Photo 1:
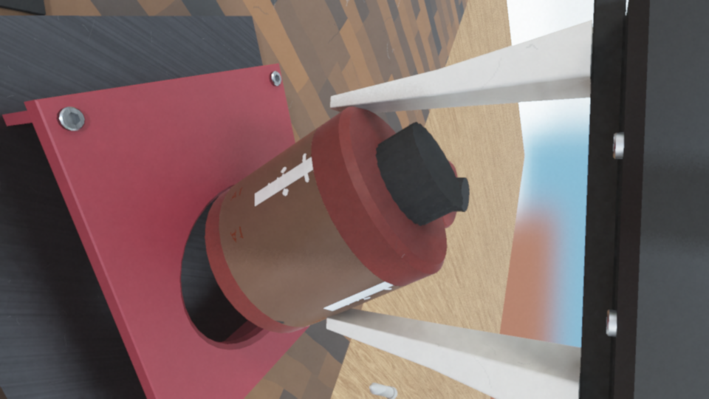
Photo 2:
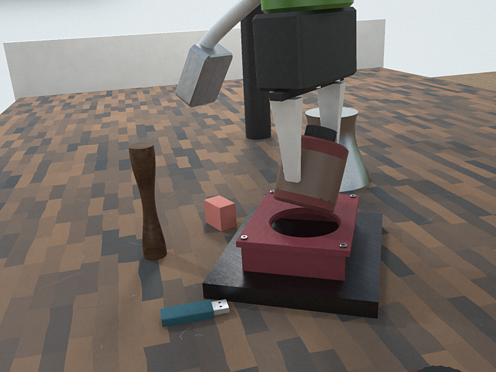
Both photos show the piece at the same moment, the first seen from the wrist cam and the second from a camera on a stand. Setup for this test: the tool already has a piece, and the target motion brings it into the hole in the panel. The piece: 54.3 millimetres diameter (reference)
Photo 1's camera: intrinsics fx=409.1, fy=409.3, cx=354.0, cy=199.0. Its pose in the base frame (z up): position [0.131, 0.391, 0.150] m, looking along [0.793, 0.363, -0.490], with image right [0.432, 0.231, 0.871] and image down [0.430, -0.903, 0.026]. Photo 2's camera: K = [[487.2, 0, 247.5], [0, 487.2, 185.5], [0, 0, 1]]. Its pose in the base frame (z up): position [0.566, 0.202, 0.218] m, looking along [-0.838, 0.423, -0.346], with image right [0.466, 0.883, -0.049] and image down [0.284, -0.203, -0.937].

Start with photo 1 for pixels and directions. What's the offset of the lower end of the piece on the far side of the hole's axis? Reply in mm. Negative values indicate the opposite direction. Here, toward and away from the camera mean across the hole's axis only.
-5.1

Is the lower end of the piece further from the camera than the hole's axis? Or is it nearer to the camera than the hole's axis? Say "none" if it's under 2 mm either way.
nearer

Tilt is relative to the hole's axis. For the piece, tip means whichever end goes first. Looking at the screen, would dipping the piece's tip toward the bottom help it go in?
No

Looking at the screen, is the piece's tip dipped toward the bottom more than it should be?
Yes
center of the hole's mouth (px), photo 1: (250, 263)
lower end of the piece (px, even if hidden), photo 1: (267, 257)
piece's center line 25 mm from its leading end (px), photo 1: (320, 228)
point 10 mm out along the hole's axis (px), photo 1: (271, 266)
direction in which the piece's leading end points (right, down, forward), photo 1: [-0.79, 0.44, 0.43]
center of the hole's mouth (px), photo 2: (304, 221)
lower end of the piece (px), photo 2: (302, 206)
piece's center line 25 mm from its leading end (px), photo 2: (309, 178)
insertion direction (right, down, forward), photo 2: [0.05, 0.94, 0.35]
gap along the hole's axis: 11.8 mm
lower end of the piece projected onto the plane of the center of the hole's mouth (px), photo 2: (302, 218)
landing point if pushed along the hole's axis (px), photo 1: (242, 254)
